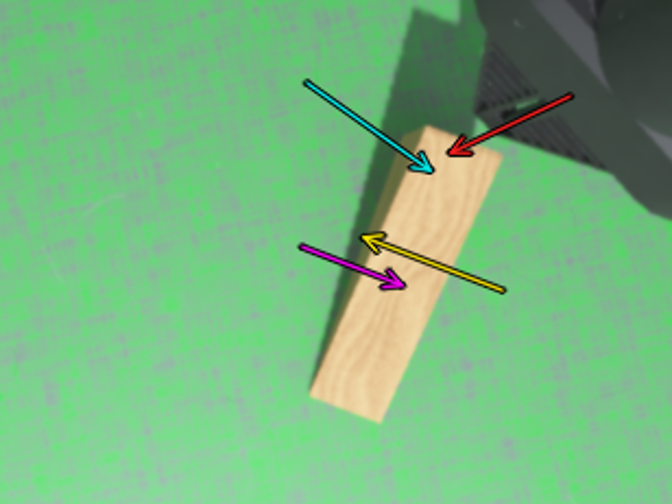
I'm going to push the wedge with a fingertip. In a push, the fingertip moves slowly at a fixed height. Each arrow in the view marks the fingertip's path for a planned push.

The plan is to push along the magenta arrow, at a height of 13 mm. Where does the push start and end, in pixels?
From (301, 246) to (401, 285)

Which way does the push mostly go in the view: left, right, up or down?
right

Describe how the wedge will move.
It slides, and turns counterclockwise by about 30° (seen from above).
